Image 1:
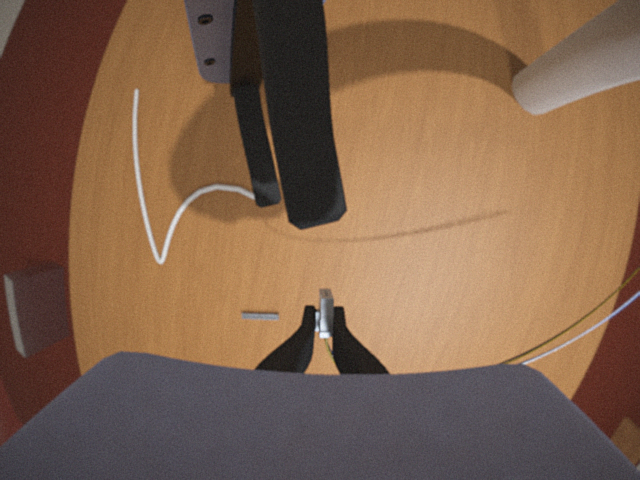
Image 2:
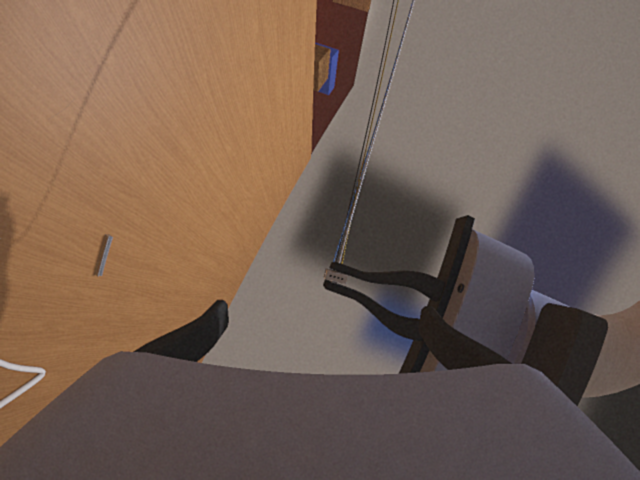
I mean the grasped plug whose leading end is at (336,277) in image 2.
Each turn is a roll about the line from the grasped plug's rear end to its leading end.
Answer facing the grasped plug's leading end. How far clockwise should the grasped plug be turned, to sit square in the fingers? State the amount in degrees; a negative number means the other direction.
5.8
